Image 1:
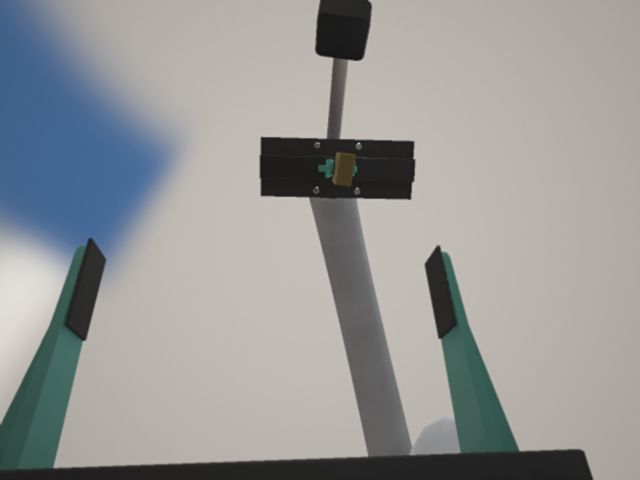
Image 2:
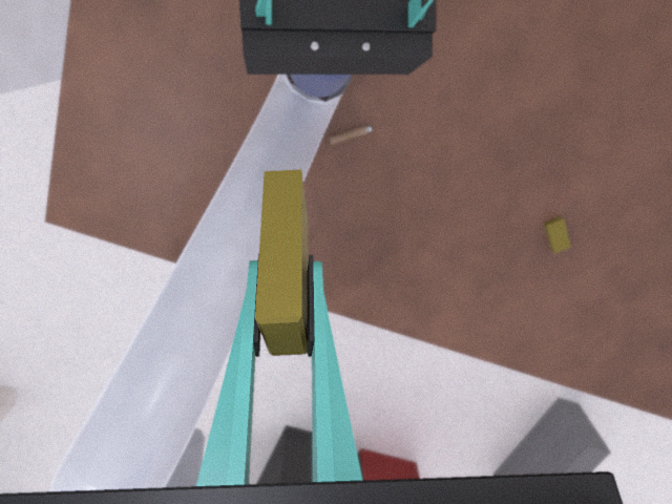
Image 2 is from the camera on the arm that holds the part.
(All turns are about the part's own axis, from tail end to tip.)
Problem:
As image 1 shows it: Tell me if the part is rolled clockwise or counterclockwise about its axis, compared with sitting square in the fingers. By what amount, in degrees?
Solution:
7° clockwise
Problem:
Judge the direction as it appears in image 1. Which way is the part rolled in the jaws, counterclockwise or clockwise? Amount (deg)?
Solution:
7° clockwise
